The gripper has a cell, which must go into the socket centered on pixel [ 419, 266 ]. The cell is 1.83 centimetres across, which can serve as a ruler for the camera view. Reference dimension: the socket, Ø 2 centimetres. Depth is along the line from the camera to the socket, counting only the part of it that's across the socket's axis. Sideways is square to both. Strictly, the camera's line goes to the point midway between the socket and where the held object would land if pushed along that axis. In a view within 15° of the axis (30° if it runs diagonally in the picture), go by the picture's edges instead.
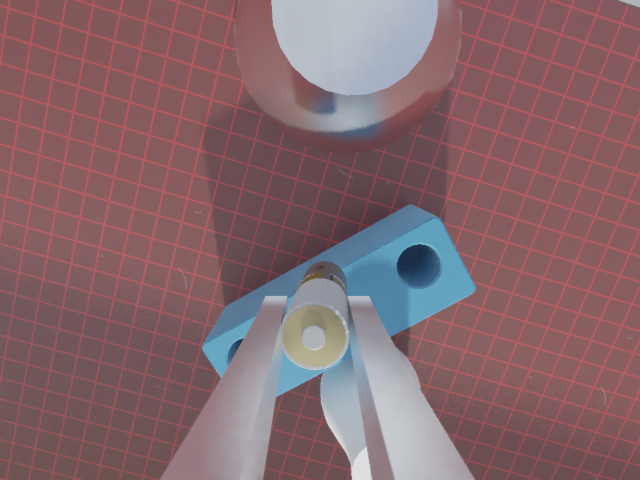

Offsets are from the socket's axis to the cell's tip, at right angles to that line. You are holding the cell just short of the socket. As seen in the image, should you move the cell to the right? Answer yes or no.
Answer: Yes
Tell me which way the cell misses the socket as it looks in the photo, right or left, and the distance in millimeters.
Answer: Left, 40 millimeters
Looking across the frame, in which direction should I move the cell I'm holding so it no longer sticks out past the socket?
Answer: To the right.
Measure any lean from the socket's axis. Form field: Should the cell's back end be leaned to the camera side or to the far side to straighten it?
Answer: The back end should be leaned 6° to the far side.
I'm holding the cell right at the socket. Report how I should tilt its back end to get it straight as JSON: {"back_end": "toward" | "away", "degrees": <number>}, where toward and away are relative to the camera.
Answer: {"back_end": "away", "degrees": 6}
